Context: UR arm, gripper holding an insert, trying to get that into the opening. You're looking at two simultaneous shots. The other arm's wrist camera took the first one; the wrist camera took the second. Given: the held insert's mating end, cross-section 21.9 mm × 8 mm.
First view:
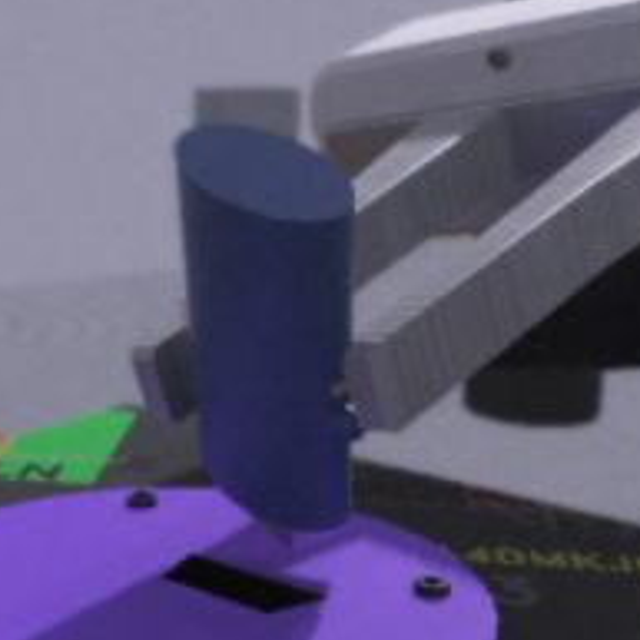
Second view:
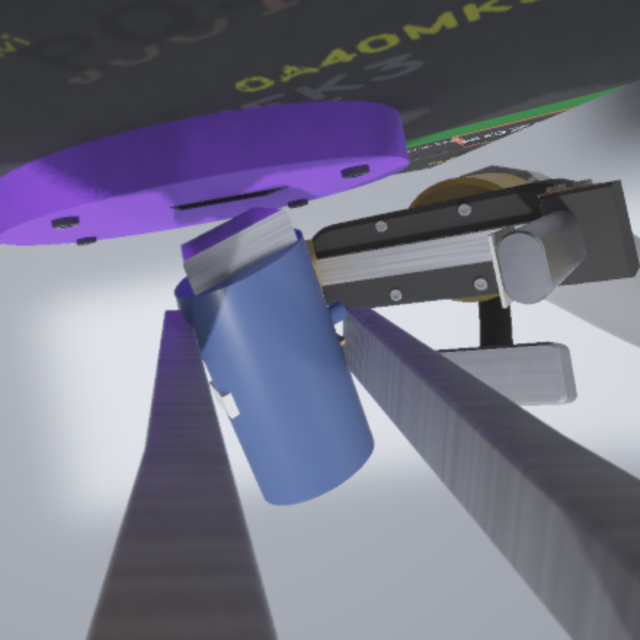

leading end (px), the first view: [274, 507]
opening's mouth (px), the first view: [235, 584]
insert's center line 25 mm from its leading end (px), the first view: [269, 379]
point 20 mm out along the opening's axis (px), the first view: [238, 446]
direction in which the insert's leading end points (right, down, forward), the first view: [0.08, 0.77, 0.63]
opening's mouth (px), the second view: [226, 199]
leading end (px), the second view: [225, 230]
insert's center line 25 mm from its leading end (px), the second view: [269, 340]
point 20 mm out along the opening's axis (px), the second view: [245, 296]
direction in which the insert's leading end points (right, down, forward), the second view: [-0.37, -0.86, -0.35]
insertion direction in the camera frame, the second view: [-0.18, -0.98, 0.06]
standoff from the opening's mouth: 6.9 mm
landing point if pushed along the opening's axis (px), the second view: [218, 193]
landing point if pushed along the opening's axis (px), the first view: [272, 552]

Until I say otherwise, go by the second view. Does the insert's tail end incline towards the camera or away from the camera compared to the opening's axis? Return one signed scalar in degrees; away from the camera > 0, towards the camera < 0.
25

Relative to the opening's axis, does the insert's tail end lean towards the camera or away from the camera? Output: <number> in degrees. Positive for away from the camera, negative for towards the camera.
25

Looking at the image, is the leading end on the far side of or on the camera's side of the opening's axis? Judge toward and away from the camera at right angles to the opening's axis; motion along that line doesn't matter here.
camera's side

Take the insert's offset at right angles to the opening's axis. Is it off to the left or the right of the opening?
left

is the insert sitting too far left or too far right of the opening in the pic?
too far left

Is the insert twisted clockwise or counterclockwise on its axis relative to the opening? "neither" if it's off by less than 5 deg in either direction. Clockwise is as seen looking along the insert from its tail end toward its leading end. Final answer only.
clockwise

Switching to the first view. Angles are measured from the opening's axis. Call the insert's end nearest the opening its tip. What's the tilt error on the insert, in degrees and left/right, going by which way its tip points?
3° right
